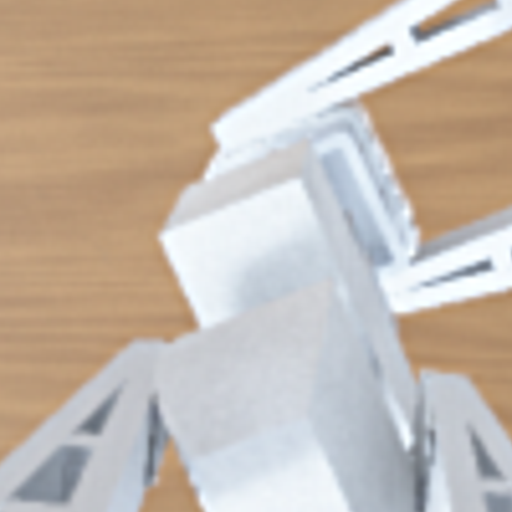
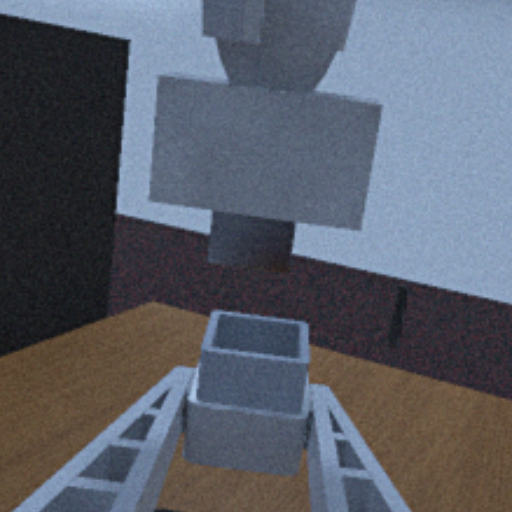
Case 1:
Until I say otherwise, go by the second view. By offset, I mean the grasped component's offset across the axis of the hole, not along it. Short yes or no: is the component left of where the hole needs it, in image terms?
Yes
